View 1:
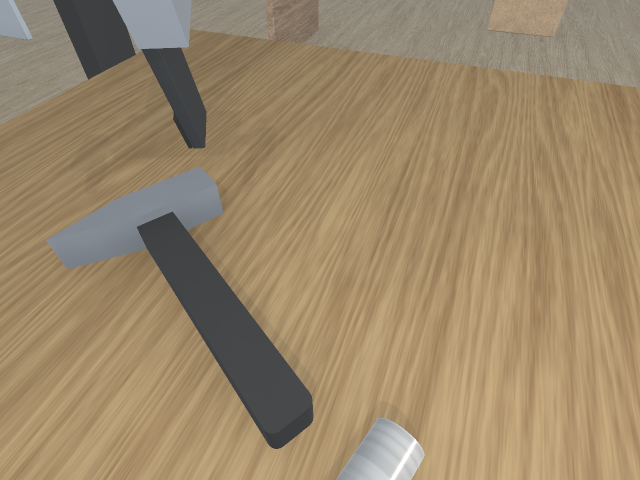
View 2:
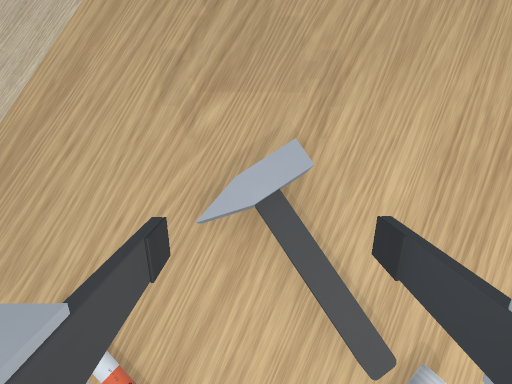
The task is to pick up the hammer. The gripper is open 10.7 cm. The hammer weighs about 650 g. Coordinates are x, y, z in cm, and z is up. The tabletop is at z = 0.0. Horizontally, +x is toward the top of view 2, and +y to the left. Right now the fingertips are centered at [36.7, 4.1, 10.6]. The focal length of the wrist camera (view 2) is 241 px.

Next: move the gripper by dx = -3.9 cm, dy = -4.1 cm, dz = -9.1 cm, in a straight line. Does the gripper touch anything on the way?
No

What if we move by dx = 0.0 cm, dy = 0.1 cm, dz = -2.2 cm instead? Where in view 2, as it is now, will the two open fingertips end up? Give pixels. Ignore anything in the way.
[179, 235] and [354, 234]

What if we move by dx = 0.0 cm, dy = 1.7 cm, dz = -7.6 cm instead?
[180, 233] and [308, 232]

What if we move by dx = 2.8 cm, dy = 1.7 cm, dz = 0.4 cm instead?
[136, 182] and [341, 181]

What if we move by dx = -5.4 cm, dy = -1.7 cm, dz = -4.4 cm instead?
[212, 316] and [372, 315]

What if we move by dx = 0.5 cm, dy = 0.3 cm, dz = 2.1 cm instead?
[145, 226] and [389, 225]

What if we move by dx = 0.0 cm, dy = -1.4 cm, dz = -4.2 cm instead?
[210, 234] and [364, 233]

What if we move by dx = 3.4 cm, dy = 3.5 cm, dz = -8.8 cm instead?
[165, 193] and [284, 193]
